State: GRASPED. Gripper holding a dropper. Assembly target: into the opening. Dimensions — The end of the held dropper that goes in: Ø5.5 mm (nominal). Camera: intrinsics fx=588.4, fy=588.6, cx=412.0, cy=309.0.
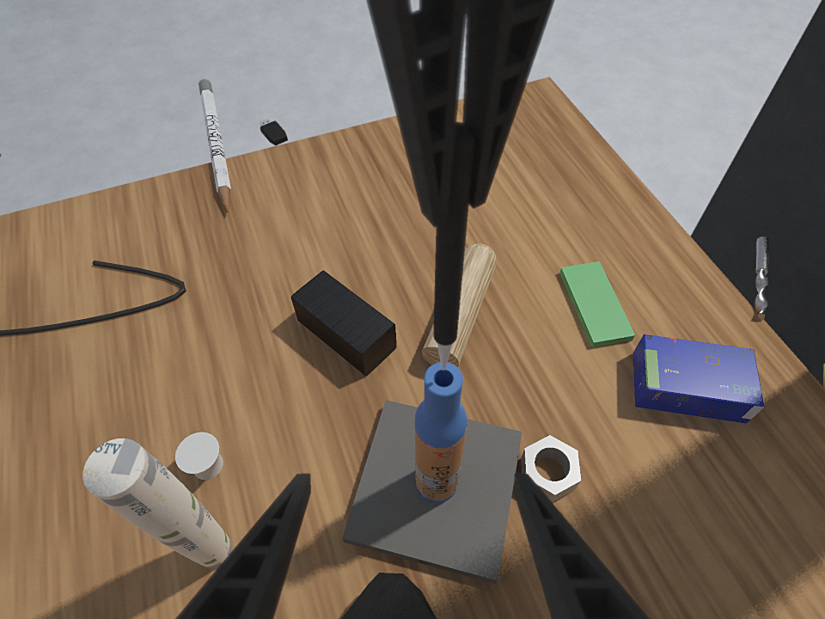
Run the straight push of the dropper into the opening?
Yes. It's lined up and straight, so guide it straight in.
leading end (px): (443, 368)
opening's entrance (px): (443, 378)
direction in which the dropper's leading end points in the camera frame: [0.02, 0.57, 0.82]
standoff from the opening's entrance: 6 mm
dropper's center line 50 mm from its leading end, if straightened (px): (449, 273)
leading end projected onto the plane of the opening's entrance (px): (442, 378)
